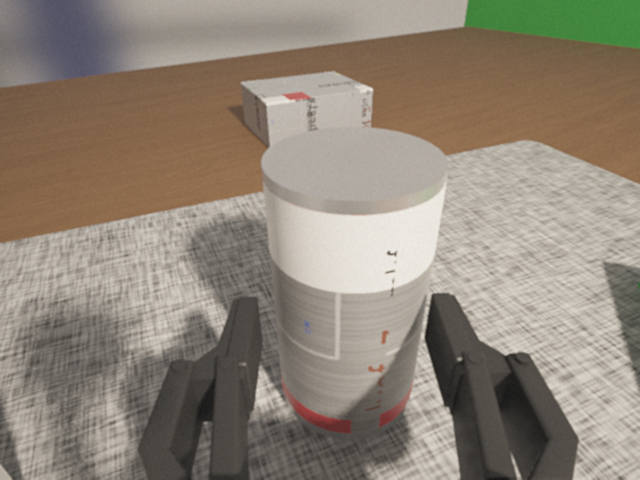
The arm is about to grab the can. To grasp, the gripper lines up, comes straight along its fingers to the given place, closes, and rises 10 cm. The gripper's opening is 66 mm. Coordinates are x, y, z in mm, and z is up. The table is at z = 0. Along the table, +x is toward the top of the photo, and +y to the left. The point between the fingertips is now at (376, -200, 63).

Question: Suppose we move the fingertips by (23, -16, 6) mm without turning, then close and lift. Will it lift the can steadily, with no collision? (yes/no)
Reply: no

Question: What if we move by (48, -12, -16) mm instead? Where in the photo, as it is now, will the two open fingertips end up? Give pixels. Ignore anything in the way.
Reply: (297, 275) and (426, 272)

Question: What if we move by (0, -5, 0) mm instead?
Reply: (274, 319) and (440, 316)
